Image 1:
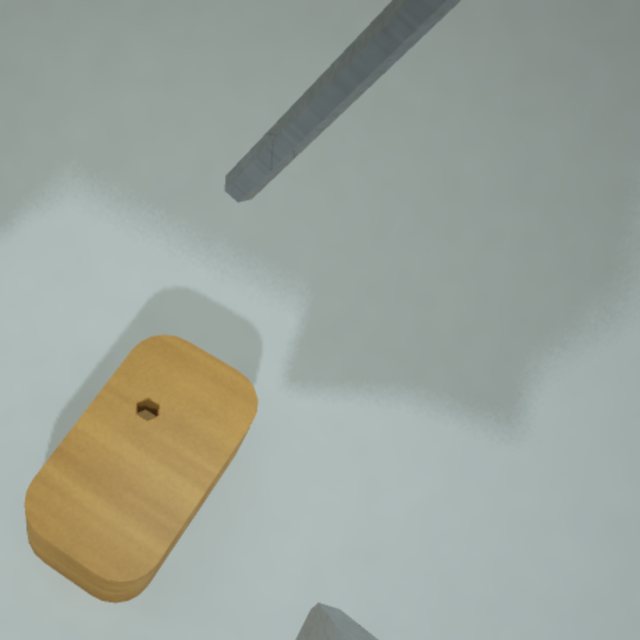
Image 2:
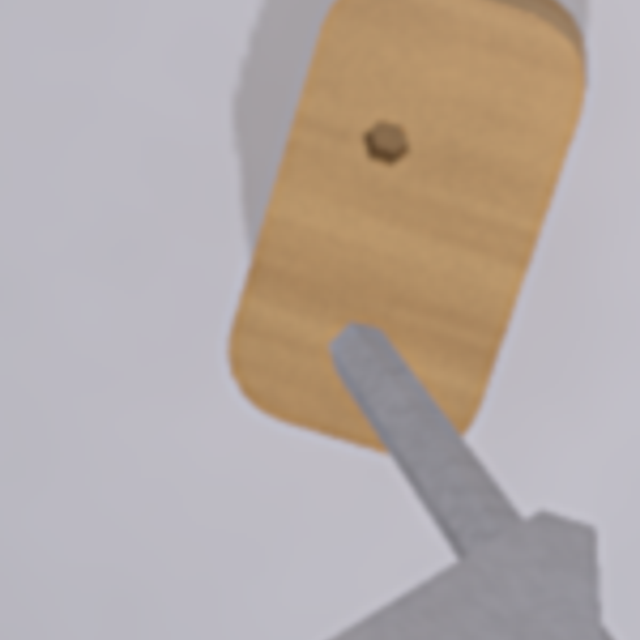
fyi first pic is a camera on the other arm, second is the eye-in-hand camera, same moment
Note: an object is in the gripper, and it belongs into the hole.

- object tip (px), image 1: (237, 188)
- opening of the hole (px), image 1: (147, 408)
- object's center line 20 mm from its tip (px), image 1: (331, 94)
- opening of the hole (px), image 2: (386, 143)
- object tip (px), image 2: (357, 348)
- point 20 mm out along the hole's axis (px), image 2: (365, 189)
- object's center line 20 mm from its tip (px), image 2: (429, 452)
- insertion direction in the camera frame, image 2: [0.00, -0.30, 0.95]
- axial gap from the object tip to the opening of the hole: 69.2 mm
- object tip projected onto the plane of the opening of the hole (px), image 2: (430, 138)
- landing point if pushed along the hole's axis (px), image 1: (171, 413)
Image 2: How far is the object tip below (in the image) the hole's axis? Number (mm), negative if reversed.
-0.5
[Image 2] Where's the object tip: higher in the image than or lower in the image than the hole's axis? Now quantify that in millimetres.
0.5 mm higher
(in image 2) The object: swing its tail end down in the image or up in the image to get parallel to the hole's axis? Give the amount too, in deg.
2 degrees up
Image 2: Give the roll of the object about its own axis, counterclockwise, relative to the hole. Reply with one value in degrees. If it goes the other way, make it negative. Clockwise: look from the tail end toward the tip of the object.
0
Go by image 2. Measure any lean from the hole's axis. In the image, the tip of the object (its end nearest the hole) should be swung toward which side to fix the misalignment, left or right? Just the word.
right
